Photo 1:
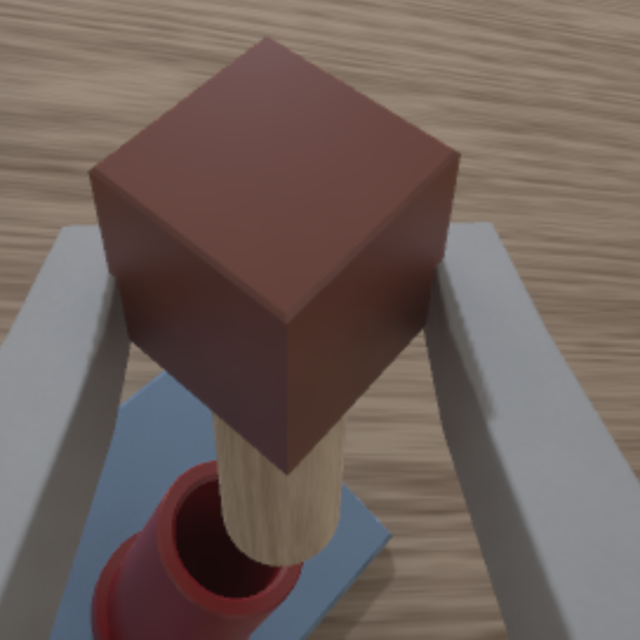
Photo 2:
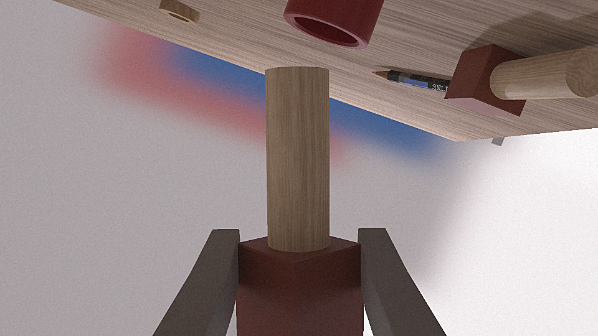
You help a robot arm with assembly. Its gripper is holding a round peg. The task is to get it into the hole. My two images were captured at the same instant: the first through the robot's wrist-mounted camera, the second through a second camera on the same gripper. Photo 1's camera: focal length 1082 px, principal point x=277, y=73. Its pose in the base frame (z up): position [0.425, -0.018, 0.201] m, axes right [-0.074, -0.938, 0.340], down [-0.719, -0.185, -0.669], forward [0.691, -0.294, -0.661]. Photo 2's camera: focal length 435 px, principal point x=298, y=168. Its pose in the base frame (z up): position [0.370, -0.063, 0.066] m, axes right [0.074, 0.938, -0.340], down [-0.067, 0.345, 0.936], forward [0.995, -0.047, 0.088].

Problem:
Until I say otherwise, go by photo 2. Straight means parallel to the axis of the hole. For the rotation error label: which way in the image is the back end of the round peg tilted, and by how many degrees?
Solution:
Right, 20°
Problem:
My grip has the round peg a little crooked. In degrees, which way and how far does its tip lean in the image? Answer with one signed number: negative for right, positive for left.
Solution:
20°
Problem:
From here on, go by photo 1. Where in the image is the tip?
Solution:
x=281, y=505
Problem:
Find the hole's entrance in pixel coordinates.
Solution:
x=232, y=534
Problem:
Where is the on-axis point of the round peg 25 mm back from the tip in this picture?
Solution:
x=279, y=423
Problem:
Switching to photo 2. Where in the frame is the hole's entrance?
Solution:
x=324, y=32
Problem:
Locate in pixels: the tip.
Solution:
x=297, y=70
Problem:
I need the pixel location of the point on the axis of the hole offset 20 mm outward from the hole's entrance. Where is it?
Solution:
x=299, y=102
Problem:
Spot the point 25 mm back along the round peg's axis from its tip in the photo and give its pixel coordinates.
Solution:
x=297, y=161
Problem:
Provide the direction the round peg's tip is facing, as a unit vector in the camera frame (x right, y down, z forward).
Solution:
[-0.01, -1.00, -0.10]
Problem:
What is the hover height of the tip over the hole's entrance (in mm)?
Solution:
12.1
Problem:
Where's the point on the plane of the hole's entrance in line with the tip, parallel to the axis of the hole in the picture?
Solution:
x=312, y=28
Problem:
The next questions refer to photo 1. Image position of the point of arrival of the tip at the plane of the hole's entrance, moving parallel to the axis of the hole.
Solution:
x=254, y=537
